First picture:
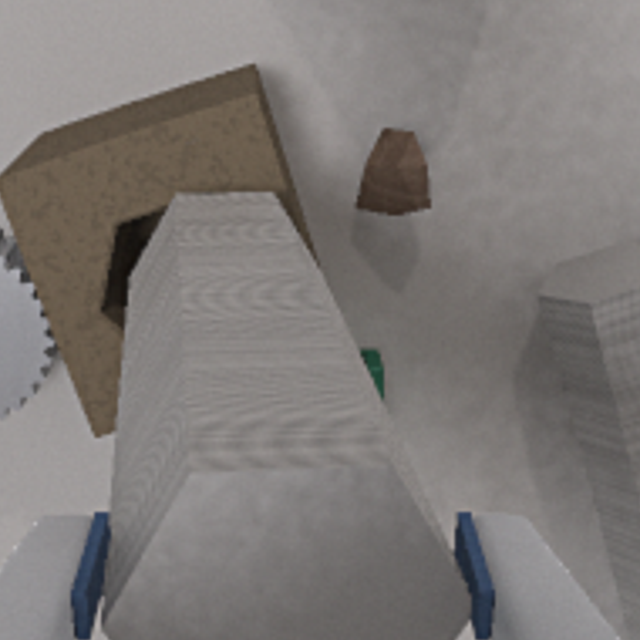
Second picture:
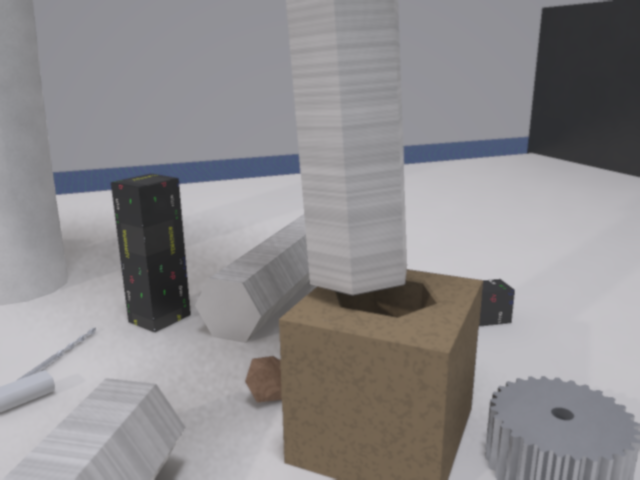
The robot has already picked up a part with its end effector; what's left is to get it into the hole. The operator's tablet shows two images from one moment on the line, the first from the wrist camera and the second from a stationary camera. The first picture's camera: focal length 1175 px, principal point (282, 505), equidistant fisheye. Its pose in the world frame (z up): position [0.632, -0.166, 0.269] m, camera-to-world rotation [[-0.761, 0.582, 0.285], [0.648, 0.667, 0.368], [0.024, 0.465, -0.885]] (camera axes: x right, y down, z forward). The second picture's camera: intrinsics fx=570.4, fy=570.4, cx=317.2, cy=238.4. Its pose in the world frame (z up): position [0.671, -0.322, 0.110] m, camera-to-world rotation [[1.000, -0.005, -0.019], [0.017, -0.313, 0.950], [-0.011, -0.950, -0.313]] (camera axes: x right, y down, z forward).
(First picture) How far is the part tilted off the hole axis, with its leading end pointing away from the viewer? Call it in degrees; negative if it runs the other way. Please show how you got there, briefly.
Leading end at (225, 273)
50 mm back along its center line: (240, 349)
If it were straight, that would be at (219, 354)
The difference has a component of 7.3 px toward the viewer
At about 5.4 px/mm, that's 7.3 / 5.4 = 1.4 mm
Its rear end leans asin(1.4 / 50) = 2° that way, so its leading end points away from the viewer
Answer: 2
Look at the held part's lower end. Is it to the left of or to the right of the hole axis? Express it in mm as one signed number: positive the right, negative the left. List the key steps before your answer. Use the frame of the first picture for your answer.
Leading end at (225, 273), hole at (188, 285)
Gap along the axis ≈ 7.0 mm
Pushed straight in, it lands at (226, 264)
Its miss has a component of 35.2 px to the right
Scale that way ≈ 4.55 px/mm
Offset = 35.2 / 4.55 = 7.7 mm
Answer: 7.7
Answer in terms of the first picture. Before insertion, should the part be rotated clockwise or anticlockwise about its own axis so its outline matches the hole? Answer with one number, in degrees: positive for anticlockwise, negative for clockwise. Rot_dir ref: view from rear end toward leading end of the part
17
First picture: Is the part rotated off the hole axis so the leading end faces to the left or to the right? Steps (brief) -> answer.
Leading end at (225, 273)
50 mm back along its center line: (240, 349)
If it were straight, that would be at (219, 354)
The difference has a component of 19.9 px to the right
At about 5.76 px/mm, that's 19.9 / 5.76 = 3.5 mm
Its rear end leans asin(3.5 / 50) = 4° that way, so its leading end points to the left
Answer: Left
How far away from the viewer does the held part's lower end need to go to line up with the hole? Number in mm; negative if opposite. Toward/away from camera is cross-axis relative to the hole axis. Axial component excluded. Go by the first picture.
6.0
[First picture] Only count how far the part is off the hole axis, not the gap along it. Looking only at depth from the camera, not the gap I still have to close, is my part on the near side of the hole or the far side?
It's on the near side.
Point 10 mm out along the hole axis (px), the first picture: (185, 299)
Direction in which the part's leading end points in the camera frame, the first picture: [-0.10, -0.45, 0.89]
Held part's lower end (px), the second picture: (359, 274)
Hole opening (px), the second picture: (384, 293)
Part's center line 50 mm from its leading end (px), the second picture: (352, 145)
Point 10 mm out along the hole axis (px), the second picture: (385, 269)
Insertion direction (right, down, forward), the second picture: [0.01, 0.95, 0.31]
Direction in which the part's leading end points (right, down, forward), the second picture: [0.08, 0.96, 0.28]
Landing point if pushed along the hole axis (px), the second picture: (359, 291)
